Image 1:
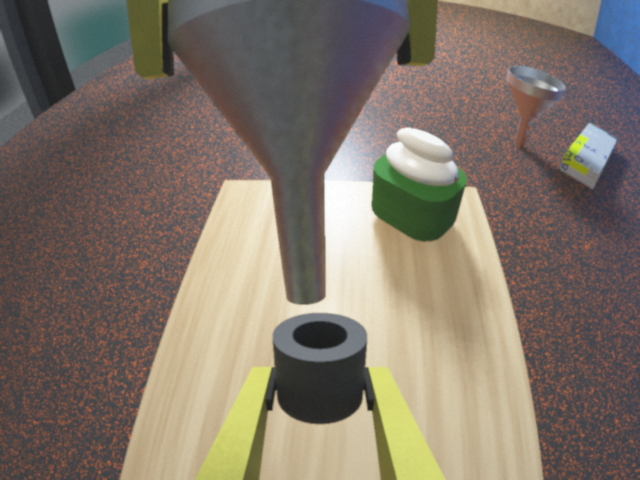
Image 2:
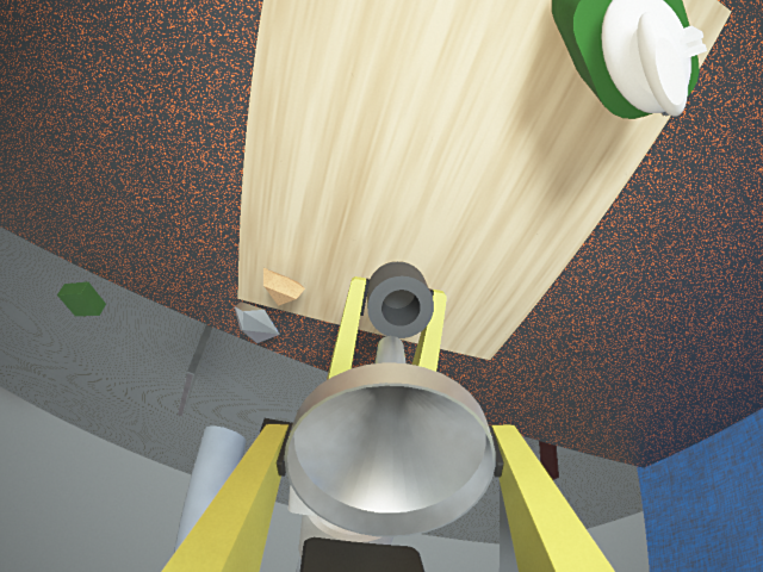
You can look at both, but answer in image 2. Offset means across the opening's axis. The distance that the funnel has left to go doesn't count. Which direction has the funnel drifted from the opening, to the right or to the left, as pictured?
It has drifted to the left.

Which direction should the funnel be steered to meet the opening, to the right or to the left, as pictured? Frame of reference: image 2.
It should be steered to the right.

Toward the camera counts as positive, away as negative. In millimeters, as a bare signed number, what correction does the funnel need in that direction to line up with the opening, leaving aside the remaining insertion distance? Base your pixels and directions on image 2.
9.3

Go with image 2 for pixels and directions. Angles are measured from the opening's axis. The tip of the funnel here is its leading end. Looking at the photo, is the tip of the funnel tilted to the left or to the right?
To the right.

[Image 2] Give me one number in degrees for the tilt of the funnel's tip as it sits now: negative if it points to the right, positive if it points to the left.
-3°

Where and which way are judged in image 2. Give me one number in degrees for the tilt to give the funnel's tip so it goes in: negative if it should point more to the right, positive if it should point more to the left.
+3°
